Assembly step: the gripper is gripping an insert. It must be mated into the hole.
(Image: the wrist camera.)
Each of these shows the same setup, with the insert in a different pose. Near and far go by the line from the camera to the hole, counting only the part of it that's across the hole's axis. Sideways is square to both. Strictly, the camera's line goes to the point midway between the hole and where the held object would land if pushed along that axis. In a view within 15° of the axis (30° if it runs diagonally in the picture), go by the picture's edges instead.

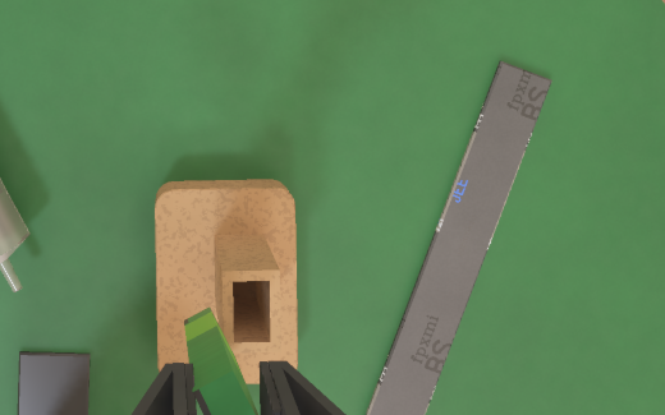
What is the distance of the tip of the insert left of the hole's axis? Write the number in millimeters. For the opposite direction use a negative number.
11.5
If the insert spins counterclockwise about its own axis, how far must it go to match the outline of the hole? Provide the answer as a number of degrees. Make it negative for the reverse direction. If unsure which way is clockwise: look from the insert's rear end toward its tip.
-26

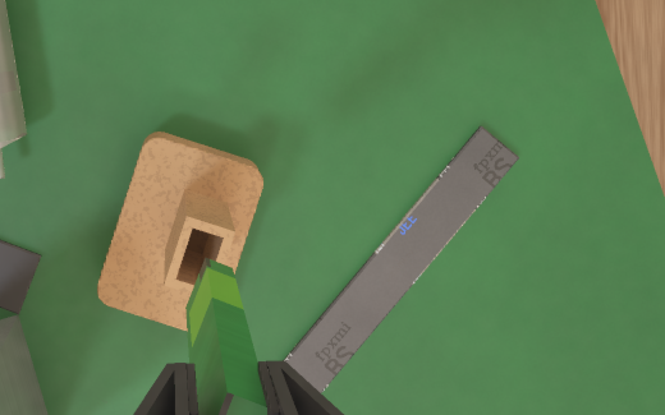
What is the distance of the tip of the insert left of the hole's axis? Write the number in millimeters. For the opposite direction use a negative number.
-1.5
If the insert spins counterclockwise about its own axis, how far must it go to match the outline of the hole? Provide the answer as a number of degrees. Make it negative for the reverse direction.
3

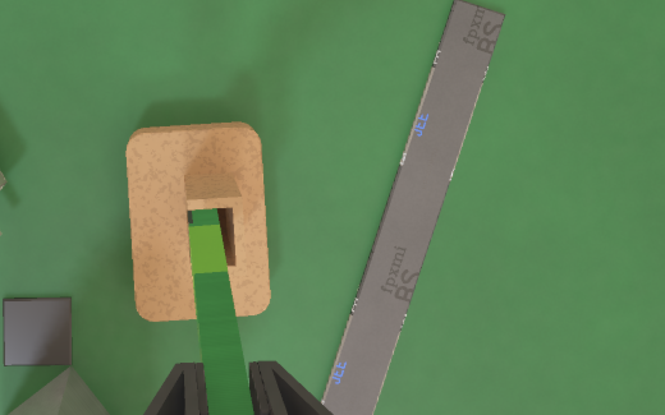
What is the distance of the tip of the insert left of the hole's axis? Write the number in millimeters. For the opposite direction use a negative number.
3.9
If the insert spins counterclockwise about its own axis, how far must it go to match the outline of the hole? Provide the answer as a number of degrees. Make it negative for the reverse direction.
-1

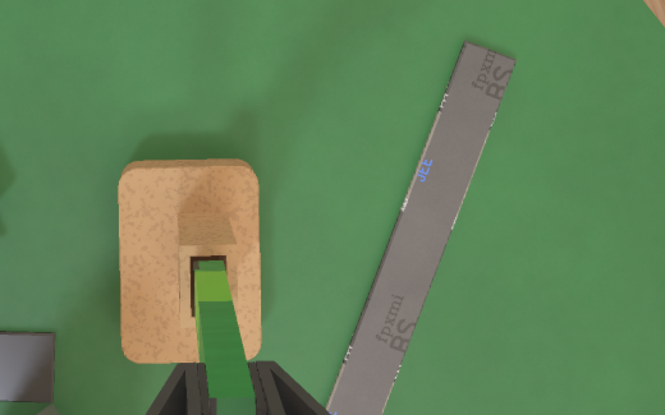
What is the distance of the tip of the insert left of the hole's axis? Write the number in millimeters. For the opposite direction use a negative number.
0.0
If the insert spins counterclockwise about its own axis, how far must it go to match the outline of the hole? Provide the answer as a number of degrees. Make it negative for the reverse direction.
0

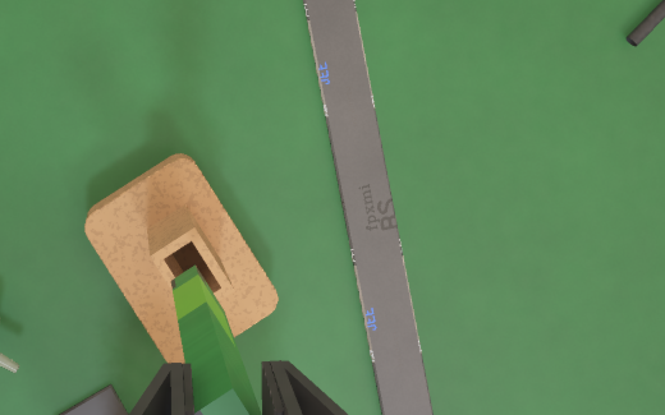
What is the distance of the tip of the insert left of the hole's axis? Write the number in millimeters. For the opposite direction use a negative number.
0.4
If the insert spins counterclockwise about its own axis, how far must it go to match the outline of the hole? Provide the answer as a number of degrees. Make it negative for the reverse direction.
0

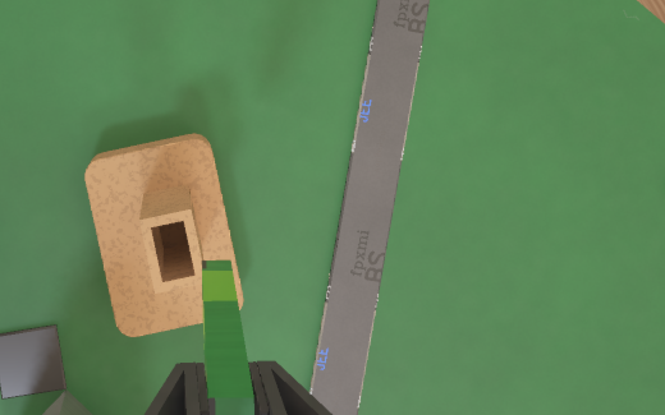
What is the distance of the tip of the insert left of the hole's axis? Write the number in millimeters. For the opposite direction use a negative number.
-10.7
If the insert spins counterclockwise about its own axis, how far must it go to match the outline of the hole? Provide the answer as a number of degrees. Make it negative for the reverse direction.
11

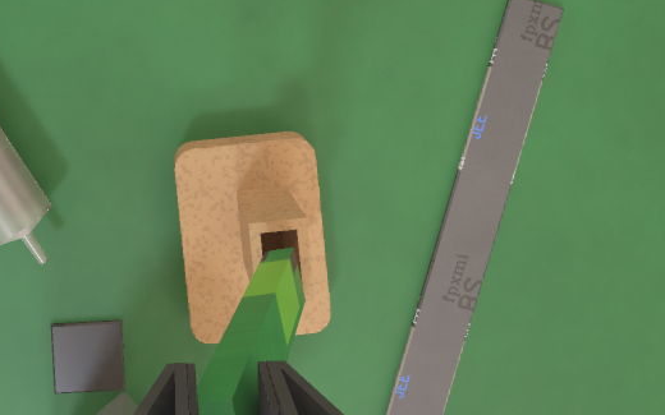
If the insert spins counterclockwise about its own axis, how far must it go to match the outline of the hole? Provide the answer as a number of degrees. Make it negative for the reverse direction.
-7
